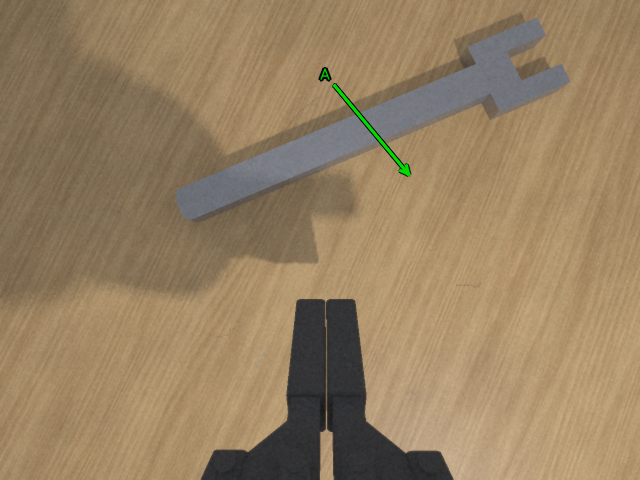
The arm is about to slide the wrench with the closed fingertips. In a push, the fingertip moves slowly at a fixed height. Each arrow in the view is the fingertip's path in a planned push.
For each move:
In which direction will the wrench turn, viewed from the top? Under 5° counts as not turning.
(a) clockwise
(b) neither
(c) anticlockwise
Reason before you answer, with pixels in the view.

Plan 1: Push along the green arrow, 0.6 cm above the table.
Center of mass: (384, 123)
Path: (334, 85) to (408, 174)
Looking along the push, its line passes 0.7 cm right of the center of mass.
Pushing on the right turns it counterclockwise.
Answer: c
